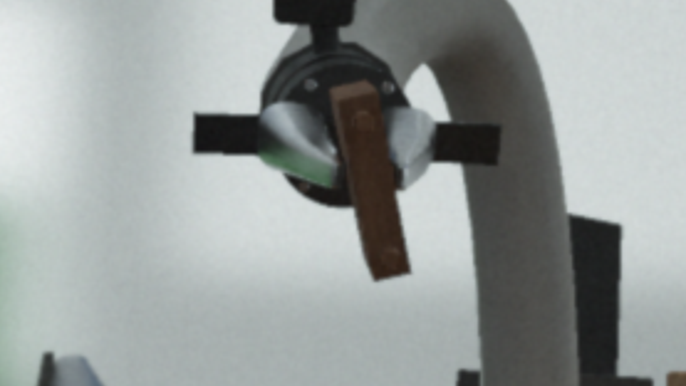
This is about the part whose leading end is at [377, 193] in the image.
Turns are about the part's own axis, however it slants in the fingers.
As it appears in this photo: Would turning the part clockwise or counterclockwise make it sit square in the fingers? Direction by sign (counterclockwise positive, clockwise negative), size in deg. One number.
-15

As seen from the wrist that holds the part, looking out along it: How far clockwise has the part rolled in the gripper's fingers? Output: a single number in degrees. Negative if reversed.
15

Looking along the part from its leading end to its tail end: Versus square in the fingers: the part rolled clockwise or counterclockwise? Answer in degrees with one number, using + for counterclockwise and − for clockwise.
15
